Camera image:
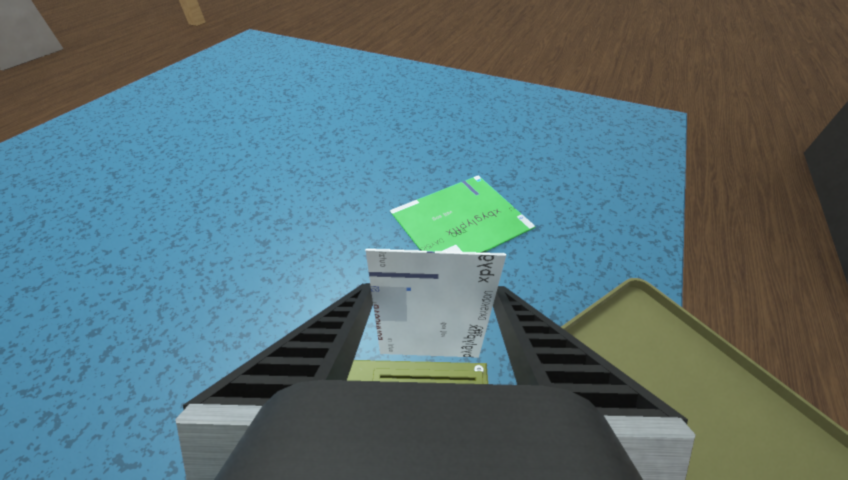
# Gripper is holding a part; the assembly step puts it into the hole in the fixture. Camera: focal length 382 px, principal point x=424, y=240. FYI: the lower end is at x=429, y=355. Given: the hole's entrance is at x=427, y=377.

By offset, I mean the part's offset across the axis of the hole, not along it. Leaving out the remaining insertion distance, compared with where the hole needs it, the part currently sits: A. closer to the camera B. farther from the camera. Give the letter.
B
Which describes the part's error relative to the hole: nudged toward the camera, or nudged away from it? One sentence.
It's nudged away from the camera.
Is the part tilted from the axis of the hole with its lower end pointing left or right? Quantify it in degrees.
2° left
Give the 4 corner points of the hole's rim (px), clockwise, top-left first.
x=381, y=375, x=474, y=377, x=474, y=380, x=381, y=377
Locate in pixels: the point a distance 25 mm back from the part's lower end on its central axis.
x=430, y=332
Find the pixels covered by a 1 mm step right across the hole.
1.8
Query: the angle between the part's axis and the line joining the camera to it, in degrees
26
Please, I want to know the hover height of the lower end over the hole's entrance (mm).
16.4
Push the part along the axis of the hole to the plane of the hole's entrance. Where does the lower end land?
x=429, y=368
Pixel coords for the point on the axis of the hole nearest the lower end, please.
x=427, y=364
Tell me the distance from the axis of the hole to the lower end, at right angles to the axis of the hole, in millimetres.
5.7
